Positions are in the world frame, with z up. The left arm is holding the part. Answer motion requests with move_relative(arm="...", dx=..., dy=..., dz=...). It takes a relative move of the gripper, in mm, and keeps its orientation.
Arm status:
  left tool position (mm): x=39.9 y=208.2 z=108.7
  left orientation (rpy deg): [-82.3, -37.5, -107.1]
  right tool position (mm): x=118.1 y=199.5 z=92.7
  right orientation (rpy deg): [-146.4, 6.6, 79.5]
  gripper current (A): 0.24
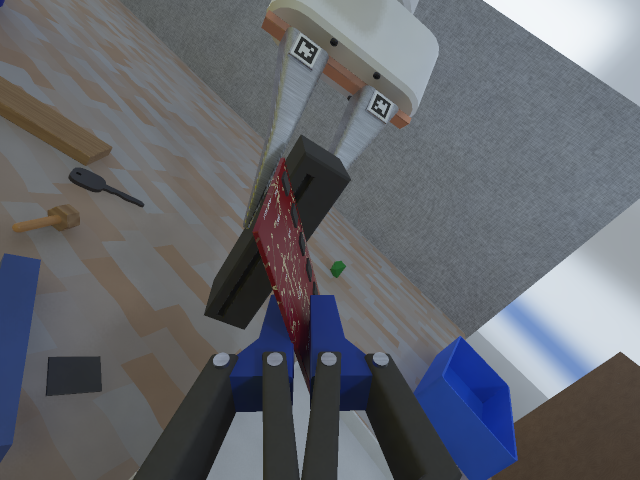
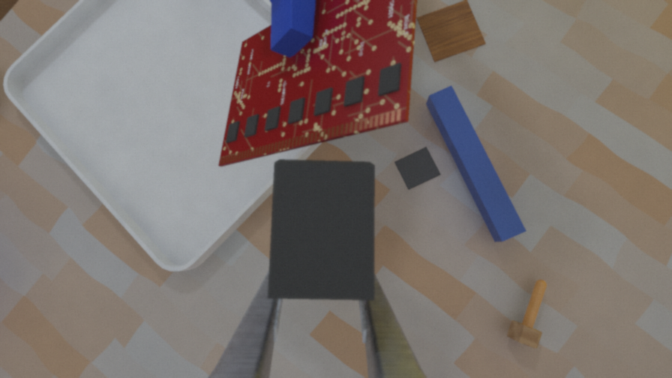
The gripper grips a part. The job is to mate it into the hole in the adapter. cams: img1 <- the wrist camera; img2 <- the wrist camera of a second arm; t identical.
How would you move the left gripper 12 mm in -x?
move_relative(arm="left", dx=-12.0, dy=0.0, dz=0.0)
